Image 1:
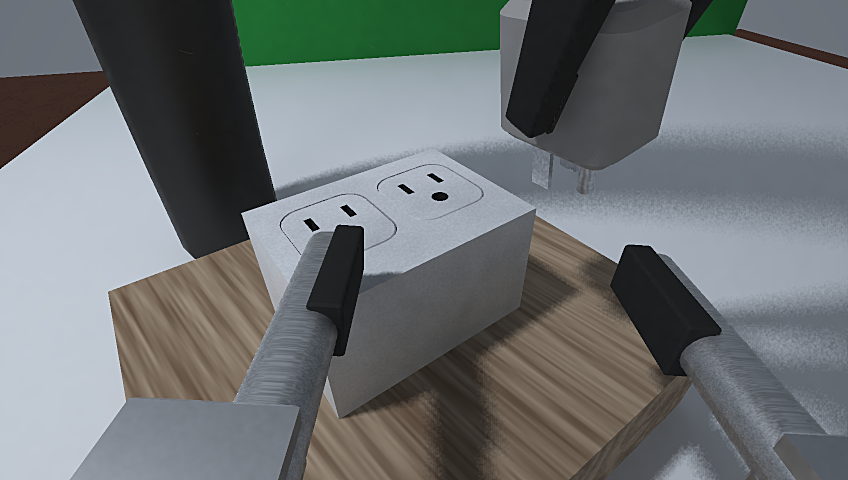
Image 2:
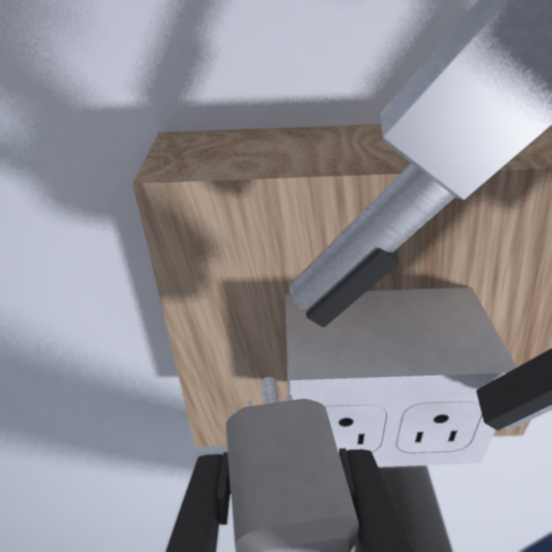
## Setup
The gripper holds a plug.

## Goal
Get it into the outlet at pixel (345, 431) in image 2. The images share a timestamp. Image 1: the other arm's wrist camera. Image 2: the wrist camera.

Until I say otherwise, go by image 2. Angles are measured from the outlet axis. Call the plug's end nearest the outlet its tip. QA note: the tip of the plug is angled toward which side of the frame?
Left
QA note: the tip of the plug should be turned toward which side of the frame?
Right
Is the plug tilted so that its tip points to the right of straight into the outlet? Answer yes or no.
no
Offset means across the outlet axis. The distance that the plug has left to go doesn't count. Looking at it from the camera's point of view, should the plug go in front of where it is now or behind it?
behind
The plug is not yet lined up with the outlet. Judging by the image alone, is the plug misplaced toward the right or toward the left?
Toward the left
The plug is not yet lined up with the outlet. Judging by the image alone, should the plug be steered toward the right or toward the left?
Toward the right
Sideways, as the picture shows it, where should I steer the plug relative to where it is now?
Further right
